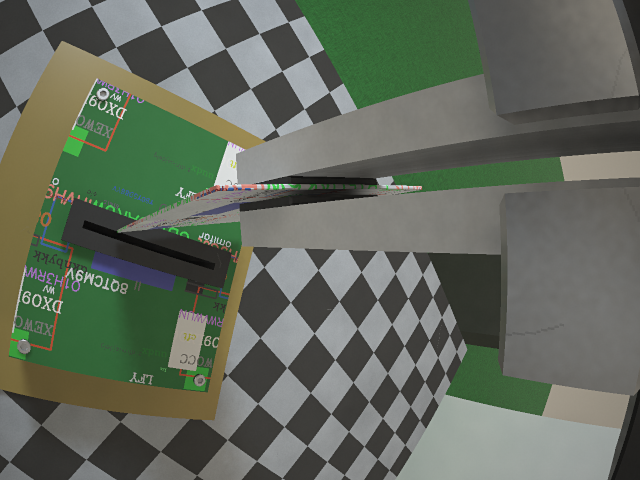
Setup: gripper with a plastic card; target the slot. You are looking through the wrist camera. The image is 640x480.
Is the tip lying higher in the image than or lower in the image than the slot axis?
Higher
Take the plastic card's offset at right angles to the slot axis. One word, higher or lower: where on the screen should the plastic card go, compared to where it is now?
lower
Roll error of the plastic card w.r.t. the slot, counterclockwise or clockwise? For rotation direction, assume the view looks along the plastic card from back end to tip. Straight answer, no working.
Counterclockwise
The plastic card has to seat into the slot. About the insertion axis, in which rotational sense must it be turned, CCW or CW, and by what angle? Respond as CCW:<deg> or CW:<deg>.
CW:23
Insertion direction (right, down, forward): [-0.66, 0.01, 0.75]
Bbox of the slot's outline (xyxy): [82, 220, 215, 270]
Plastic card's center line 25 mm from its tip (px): (211,218)
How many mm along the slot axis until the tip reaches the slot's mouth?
Unclear when looking along the axis: about 0 to 8 mm. A side view would help.
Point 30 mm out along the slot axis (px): (176,247)
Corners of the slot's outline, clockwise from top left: (84,220), (215,263), (213,270), (82,227)
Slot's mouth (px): (151,247)
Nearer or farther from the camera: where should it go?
nearer
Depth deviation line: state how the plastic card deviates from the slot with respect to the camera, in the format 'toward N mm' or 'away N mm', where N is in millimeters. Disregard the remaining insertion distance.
away 13.1 mm
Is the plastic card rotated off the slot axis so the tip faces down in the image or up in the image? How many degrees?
2° down
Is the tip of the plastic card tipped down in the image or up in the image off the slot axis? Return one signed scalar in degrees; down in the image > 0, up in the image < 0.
+2
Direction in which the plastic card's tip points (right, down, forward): [-0.66, 0.05, 0.75]
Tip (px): (185,225)
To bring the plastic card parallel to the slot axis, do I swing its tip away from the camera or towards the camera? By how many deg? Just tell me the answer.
0°
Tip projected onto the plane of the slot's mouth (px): (182,225)
